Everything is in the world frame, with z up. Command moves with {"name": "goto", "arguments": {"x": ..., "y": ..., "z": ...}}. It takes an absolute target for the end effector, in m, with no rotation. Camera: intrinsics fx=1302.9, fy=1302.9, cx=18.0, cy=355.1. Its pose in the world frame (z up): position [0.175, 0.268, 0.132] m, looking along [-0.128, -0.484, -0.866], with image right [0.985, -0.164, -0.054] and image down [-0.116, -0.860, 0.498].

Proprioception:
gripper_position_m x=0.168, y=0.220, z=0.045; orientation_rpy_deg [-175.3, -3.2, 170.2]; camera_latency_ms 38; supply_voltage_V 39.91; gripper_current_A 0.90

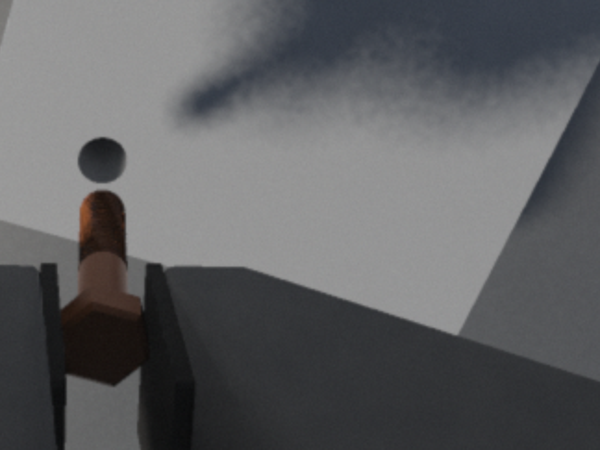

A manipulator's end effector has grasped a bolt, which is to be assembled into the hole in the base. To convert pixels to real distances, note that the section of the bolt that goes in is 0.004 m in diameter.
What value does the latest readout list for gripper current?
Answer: 0.90 A
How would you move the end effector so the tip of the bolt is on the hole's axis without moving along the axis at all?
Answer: {"name": "goto", "arguments": {"x": 0.168, "y": 0.220, "z": 0.045}}
